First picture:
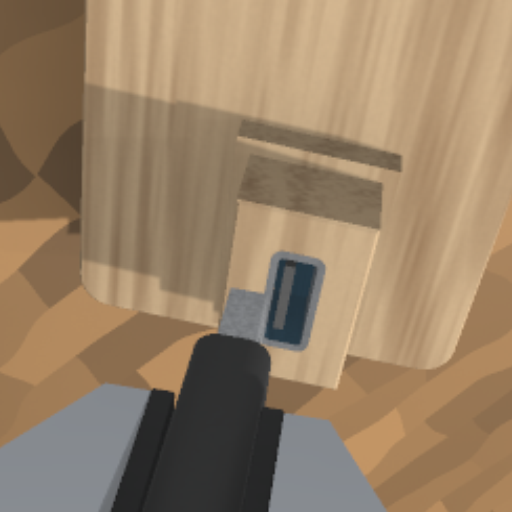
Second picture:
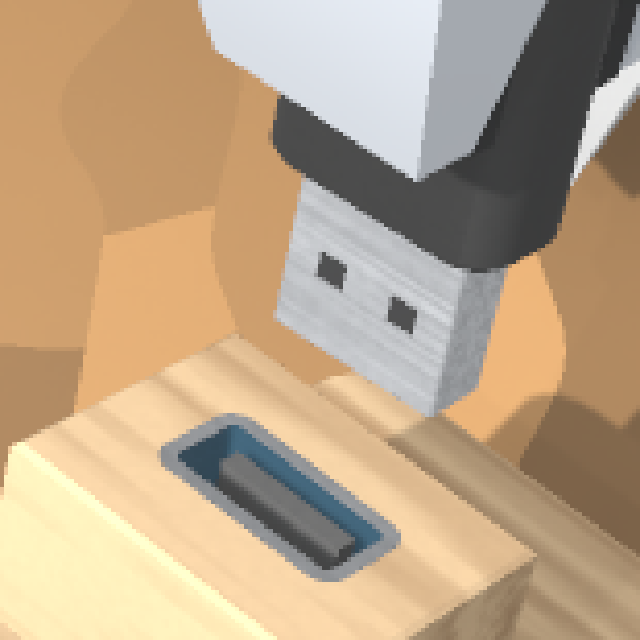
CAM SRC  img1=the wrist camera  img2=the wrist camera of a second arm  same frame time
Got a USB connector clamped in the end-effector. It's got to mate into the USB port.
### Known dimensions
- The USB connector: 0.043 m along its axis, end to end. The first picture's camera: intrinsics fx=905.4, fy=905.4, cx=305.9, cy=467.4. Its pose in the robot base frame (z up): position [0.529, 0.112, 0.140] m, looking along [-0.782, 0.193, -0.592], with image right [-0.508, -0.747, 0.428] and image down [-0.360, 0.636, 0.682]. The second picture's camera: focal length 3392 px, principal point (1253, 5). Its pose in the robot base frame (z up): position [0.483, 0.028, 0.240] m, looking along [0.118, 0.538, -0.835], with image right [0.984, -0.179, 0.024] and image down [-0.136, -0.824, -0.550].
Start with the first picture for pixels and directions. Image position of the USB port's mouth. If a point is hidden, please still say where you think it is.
(290, 303)
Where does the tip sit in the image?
(244, 330)
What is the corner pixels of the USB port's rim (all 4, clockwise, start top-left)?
(279, 257), (318, 265), (300, 345), (263, 338)
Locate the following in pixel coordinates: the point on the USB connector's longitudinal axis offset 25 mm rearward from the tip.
(208, 475)
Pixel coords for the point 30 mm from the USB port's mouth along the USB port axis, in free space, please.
(262, 459)
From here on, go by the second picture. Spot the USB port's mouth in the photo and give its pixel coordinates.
(279, 496)
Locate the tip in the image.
(375, 355)
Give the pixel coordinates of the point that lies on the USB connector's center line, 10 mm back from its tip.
(406, 218)
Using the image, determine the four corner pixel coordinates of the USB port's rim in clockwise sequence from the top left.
(172, 456), (235, 422), (387, 536), (326, 573)
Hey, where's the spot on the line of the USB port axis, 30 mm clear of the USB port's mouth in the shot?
(379, 87)
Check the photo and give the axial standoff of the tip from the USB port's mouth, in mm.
9 mm
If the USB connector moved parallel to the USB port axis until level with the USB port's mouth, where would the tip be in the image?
(346, 468)
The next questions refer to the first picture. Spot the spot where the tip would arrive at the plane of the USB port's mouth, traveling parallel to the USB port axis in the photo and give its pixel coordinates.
(254, 291)
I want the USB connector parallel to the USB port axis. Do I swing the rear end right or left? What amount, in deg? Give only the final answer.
right, 1°
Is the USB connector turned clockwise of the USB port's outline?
No.
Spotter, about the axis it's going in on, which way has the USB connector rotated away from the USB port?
Counterclockwise
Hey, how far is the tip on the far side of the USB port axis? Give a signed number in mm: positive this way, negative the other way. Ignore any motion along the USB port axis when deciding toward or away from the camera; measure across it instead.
-1
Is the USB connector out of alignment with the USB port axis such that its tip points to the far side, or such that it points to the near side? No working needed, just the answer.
near side
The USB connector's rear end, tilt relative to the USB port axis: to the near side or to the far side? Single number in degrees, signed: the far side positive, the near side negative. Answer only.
2
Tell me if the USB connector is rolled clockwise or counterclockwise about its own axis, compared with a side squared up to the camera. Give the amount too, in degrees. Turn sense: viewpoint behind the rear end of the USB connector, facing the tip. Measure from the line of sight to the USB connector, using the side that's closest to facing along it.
counterclockwise, 6°
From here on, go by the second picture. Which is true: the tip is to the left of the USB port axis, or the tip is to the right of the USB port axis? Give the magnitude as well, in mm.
right, 3 mm
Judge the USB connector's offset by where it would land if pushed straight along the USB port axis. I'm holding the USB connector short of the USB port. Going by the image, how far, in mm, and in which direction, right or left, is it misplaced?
3 mm, right
